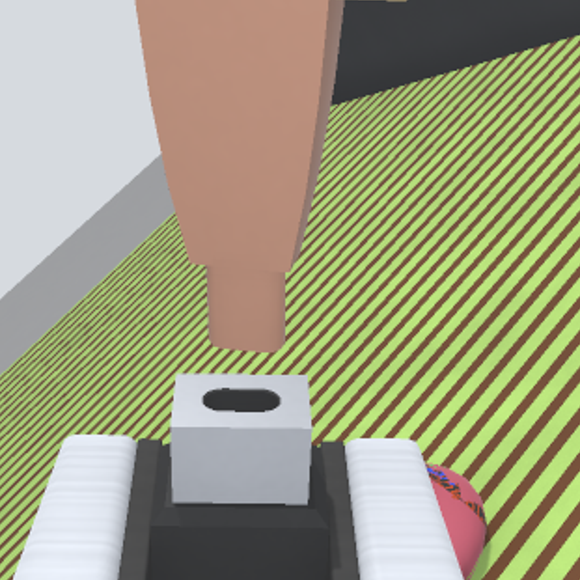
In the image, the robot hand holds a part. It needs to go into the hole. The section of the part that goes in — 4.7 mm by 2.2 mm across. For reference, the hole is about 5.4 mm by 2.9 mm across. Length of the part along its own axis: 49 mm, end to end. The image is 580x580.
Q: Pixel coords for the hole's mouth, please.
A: (241, 399)
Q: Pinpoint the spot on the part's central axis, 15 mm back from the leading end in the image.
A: (243, 91)
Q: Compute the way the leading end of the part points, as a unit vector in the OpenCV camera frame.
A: [0.02, 0.85, 0.53]
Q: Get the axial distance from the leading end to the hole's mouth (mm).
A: 9 mm
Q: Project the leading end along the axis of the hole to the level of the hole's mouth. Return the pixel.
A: (244, 462)
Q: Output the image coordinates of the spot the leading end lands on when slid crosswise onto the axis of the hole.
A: (242, 286)
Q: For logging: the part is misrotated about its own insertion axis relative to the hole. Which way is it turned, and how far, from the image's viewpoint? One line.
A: clockwise 14 degrees
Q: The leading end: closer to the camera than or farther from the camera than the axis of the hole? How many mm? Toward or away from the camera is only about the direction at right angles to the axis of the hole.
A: Closer, 8 mm
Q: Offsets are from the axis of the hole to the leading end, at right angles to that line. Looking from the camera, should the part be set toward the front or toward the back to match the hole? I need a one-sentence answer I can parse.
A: It should be set toward the back.
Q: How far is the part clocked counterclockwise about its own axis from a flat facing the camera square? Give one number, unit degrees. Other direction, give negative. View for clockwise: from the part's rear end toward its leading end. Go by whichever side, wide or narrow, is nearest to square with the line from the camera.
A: -14
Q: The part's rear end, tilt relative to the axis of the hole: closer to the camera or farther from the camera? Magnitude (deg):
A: Farther, 1 degree
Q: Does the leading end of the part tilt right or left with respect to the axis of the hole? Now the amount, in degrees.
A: Right, 1 degree
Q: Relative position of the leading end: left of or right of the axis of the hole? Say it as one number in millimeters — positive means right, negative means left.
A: 0
